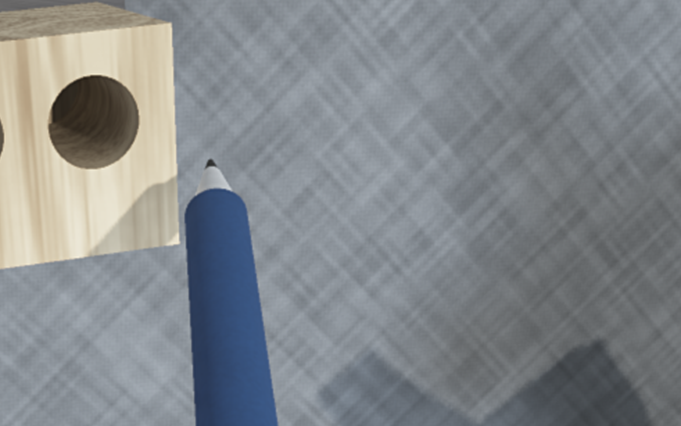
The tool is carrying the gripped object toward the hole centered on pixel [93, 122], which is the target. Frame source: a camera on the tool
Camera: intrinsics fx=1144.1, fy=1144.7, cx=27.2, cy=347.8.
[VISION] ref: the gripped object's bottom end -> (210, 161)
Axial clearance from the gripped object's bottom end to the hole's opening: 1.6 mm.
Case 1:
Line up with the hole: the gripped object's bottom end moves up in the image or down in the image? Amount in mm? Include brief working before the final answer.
Leading end at (210, 161), hole at (93, 122)
Gap along the axis ≈ 1.6 mm
Pushed straight in, it lands at (207, 159)
Its miss has a component of 41.0 px down in the image
Scale that way ≈ 6.27 px/mm
Offset = 41.0 / 6.27 = 6.5 mm
Answer: up, 6.5 mm
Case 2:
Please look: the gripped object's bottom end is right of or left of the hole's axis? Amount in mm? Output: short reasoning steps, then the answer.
Leading end at (210, 161), hole at (93, 122)
Gap along the axis ≈ 1.6 mm
Pushed straight in, it lands at (207, 159)
Its miss has a component of 114.8 px right
Scale that way ≈ 6.03 px/mm
Offset = 114.8 / 6.03 = 19.0 mm
Answer: right, 19.0 mm
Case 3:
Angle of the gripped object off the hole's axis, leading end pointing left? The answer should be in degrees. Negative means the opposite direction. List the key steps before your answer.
Leading end at (210, 161)
50 mm back along its center line: (228, 341)
If it were straight, that would be at (351, 243)
The difference has a component of 102.7 px left
At about 7.65 px/mm, that's 102.7 / 7.65 = 13.4 mm
Its tail end leans asin(13.4 / 50) = 16° that way, so its leading end points right
Answer: -16
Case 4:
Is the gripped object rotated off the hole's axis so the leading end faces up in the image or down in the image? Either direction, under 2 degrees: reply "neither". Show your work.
Leading end at (210, 161)
50 mm back along its center line: (228, 341)
If it were straight, that would be at (351, 243)
The difference has a component of 101.0 px down in the image
At about 7.76 px/mm, that's 101.0 / 7.76 = 13.0 mm
Its tail end leans asin(13.0 / 50) = 15° that way, so its leading end points up in the image
Answer: up
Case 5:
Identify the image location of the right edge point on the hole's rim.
(139, 121)
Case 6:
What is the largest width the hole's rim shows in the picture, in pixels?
96 px
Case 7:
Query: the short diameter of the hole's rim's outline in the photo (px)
89 px
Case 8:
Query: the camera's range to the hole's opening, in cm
18.3 cm
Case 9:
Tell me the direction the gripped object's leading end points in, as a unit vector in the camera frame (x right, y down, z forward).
[0.08, -0.58, 0.81]
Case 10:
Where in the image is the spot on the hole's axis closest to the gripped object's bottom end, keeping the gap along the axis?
(96, 124)
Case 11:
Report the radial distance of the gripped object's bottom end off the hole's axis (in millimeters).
20.1 mm
